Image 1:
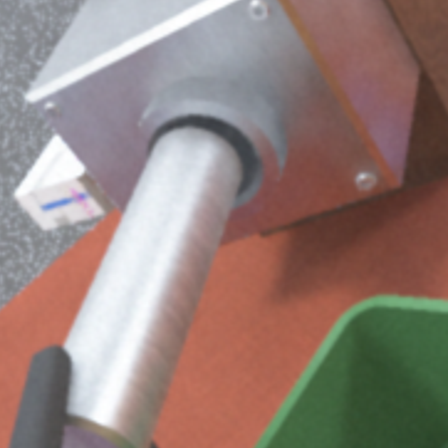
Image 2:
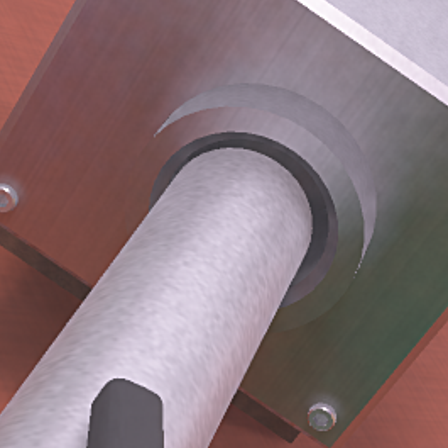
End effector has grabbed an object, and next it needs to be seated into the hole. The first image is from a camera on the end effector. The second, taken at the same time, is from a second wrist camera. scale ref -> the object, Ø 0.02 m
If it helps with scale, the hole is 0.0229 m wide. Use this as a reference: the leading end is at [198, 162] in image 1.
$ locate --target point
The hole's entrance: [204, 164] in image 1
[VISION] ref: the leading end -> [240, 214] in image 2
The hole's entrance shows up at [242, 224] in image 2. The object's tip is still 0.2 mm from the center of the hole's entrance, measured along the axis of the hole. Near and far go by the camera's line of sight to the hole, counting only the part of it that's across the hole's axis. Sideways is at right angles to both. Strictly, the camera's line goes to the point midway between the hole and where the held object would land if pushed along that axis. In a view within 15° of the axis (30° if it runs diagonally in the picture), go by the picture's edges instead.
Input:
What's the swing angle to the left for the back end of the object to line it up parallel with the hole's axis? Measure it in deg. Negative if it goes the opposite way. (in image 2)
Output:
0

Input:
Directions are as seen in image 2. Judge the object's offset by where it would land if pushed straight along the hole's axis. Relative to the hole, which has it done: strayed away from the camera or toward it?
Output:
toward

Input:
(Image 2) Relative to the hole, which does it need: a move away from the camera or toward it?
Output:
away

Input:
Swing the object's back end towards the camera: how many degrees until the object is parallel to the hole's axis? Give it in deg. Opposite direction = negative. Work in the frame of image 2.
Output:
0

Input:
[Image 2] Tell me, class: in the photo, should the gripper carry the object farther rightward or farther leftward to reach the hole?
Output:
It should carry it farther rightward.

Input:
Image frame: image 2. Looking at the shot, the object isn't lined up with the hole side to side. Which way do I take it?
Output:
Right
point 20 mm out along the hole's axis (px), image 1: [181, 224]
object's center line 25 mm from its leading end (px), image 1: [168, 238]
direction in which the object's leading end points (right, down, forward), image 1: [0.26, -0.71, 0.65]
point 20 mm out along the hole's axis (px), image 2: [202, 290]
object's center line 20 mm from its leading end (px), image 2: [200, 280]
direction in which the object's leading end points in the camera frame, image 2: [0.27, -0.46, 0.85]
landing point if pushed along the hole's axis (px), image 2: [241, 214]
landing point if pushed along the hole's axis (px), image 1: [198, 162]
